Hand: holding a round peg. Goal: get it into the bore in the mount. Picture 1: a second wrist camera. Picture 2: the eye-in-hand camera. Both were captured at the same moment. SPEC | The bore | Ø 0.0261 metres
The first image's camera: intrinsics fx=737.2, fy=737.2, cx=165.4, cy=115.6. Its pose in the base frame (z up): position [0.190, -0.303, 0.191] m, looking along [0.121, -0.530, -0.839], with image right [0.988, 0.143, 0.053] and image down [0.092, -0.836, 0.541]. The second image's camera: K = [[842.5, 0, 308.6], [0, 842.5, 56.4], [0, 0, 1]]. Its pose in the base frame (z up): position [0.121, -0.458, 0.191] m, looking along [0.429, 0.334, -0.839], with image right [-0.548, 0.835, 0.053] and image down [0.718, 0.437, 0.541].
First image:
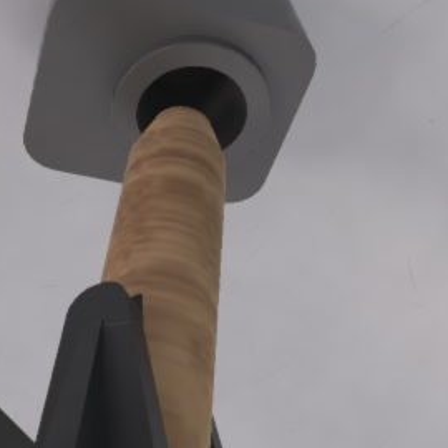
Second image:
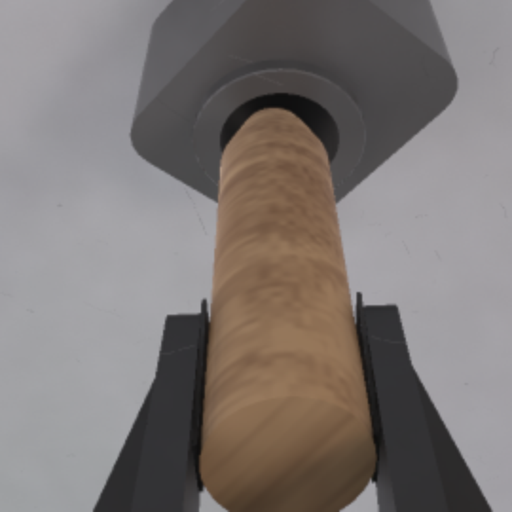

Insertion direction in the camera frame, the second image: [-0.05, -0.54, 0.84]
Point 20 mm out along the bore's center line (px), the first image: (199, 165)
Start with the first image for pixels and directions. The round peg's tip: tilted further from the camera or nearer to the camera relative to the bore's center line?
Nearer
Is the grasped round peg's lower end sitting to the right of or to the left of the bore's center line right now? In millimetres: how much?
Left, 2.8 mm
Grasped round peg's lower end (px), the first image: (182, 130)
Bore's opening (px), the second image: (279, 141)
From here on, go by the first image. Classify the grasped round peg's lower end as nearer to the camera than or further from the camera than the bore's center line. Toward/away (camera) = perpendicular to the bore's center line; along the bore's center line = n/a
Further
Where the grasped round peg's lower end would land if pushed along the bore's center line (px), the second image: (273, 129)
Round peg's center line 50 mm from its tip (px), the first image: (158, 300)
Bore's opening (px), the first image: (192, 114)
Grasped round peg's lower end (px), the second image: (273, 137)
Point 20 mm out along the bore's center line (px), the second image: (282, 204)
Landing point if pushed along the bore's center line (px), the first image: (181, 124)
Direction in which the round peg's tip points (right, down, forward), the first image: [0.10, -0.59, 0.80]
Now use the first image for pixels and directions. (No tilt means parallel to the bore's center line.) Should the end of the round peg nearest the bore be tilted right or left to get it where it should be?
left
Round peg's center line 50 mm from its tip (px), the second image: (280, 287)
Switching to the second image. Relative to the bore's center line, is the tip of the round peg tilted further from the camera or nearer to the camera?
Further
